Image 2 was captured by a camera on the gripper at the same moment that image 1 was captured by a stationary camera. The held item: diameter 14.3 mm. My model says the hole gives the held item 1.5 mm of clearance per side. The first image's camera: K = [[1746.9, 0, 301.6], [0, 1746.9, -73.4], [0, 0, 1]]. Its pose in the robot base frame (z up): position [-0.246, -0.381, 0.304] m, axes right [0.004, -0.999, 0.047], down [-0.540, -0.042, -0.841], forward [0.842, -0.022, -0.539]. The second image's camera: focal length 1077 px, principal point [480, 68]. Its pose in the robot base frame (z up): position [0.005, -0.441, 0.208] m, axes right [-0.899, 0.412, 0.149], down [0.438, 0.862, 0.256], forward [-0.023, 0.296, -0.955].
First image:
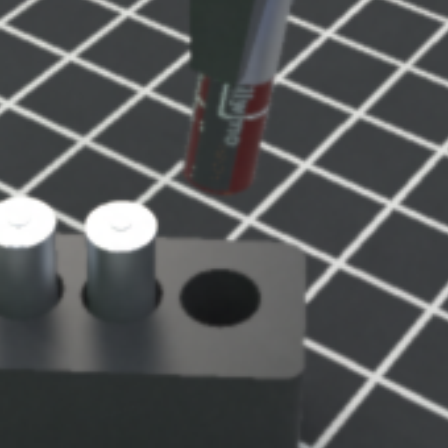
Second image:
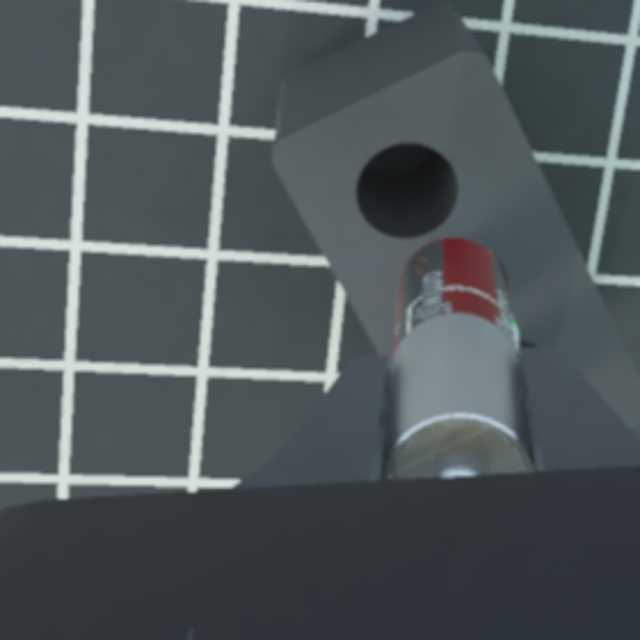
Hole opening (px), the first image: [220, 297]
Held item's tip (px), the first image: [217, 173]
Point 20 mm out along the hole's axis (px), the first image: [222, 226]
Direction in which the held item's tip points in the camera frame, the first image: [-0.18, 0.86, 0.48]
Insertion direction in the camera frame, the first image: [-0.05, 0.84, 0.54]
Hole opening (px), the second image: [407, 191]
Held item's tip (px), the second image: [452, 287]
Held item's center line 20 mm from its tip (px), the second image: [454, 349]
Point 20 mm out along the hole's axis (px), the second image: [418, 239]
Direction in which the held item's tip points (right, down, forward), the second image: [-0.04, -0.17, 0.99]
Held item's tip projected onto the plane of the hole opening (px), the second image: [425, 189]
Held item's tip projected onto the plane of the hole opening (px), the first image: [214, 307]

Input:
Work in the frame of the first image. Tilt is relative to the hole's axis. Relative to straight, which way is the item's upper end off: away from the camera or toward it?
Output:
Its upper end is off away from the camera.

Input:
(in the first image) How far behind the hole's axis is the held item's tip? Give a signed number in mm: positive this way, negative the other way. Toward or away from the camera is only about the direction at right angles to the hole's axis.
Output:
-2.9

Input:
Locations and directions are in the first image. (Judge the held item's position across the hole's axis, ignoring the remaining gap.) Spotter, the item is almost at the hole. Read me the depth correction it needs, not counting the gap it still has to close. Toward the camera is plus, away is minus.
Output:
-2.9 mm
